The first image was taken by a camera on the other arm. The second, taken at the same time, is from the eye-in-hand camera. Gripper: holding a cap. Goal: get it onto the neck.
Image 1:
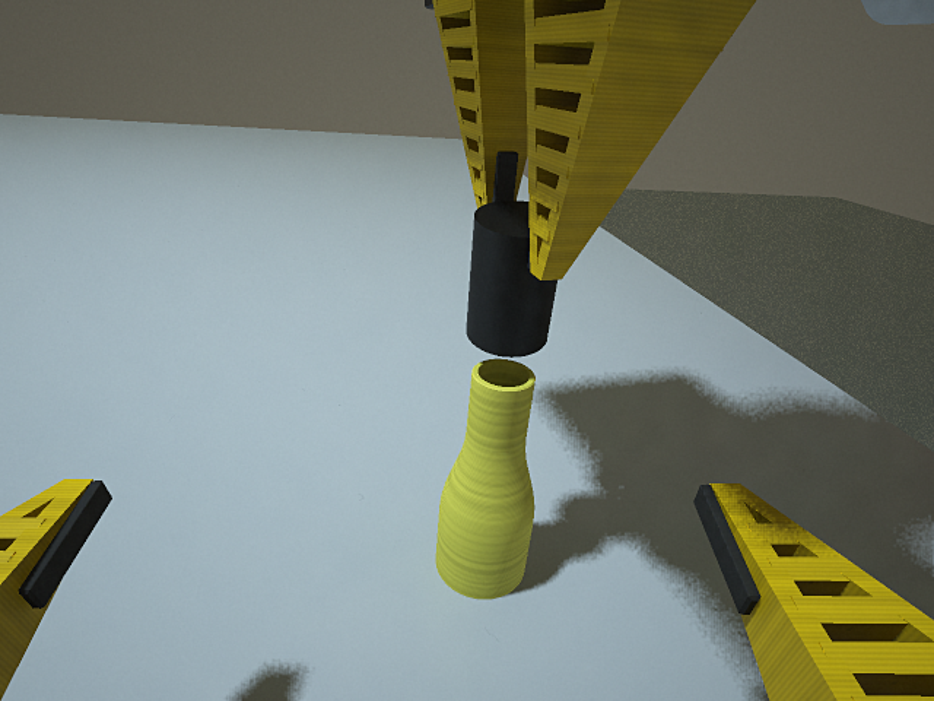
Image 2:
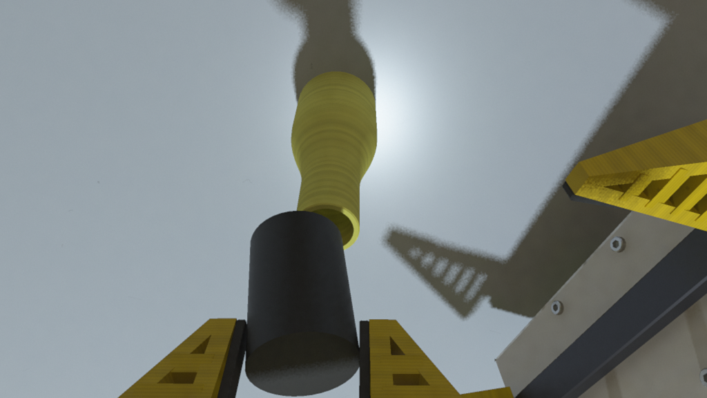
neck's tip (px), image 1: [503, 373]
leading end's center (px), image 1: [506, 333]
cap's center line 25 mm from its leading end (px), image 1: [518, 238]
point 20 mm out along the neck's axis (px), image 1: [513, 295]
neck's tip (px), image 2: [326, 229]
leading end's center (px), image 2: [296, 244]
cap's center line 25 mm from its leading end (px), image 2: [302, 342]
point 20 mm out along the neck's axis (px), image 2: [321, 294]
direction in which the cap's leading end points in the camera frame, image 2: [-0.13, -0.64, 0.76]
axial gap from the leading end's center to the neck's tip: 7.5 mm
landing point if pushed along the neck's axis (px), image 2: [299, 222]
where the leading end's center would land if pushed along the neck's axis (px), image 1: [503, 360]
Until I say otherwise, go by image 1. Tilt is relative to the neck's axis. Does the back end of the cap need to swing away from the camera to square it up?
Yes
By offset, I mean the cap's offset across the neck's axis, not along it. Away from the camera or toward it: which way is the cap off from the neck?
away
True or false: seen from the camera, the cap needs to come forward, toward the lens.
True
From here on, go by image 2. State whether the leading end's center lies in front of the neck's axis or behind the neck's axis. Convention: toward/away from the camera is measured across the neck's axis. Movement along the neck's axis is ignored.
in front
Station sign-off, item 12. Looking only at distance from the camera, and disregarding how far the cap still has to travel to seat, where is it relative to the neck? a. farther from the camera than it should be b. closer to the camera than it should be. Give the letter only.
b
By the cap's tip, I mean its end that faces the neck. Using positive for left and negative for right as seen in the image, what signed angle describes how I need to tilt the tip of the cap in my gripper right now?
-8°
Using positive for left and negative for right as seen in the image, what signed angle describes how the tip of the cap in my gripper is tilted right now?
8°
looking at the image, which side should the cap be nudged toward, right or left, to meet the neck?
right
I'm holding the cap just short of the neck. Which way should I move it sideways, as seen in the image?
Right.
